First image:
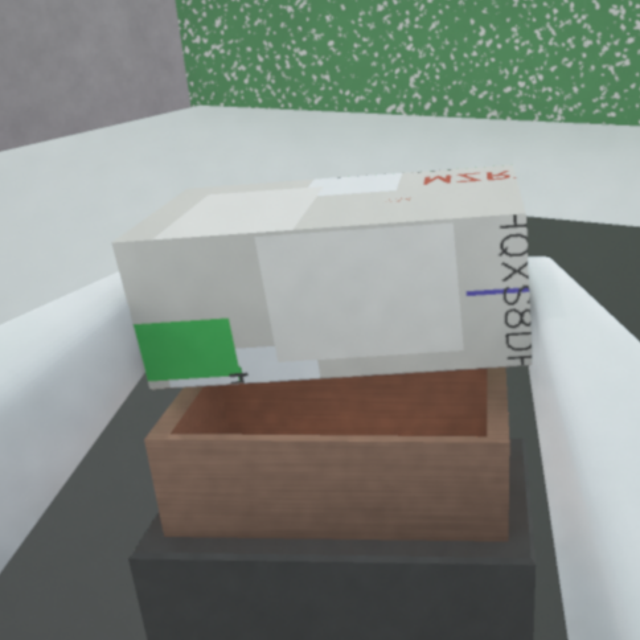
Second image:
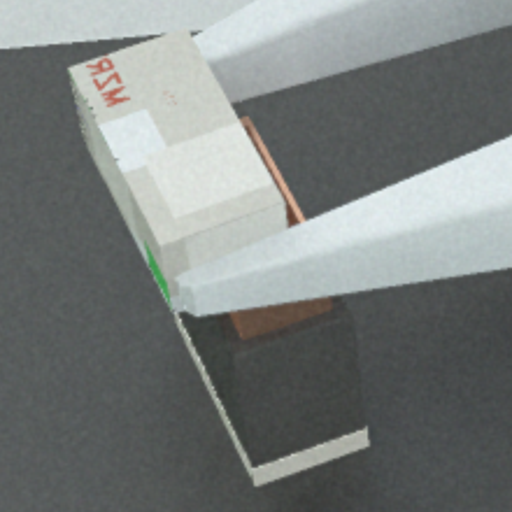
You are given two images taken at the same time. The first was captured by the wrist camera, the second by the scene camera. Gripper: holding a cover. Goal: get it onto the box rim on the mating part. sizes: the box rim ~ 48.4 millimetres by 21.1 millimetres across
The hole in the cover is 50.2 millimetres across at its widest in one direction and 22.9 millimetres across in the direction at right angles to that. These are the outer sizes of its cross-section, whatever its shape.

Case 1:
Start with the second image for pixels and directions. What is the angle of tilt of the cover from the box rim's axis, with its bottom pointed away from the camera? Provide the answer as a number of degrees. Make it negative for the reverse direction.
+3

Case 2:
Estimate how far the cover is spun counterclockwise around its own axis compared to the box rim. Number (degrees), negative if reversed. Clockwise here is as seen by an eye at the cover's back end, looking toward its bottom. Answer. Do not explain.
+2

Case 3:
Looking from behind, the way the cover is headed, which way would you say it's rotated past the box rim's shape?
Counterclockwise.

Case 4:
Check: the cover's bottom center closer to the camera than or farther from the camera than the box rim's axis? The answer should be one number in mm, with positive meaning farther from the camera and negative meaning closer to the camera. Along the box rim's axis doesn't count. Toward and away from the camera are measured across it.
-2.6

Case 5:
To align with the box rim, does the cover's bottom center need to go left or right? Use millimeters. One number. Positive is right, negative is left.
+12.0
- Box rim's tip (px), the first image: [340, 397]
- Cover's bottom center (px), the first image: [353, 334]
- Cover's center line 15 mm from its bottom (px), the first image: [341, 246]
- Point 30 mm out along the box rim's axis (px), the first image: [323, 198]
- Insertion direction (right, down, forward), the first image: [0.01, 0.93, 0.36]
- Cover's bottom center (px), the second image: [186, 204]
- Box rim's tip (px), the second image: [241, 200]
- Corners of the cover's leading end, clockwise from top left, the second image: [83, 140], [198, 100], [292, 271], [173, 315]
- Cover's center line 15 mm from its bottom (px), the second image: [178, 157]
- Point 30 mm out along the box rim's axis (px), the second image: [225, 98]
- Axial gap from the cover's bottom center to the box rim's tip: 3.9 mm
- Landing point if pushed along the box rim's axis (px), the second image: [188, 217]
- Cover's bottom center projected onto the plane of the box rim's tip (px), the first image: [355, 356]

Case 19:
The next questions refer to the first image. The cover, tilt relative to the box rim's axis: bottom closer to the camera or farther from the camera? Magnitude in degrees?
1° closer

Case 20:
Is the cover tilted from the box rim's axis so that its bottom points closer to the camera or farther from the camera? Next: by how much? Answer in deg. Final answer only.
1° closer
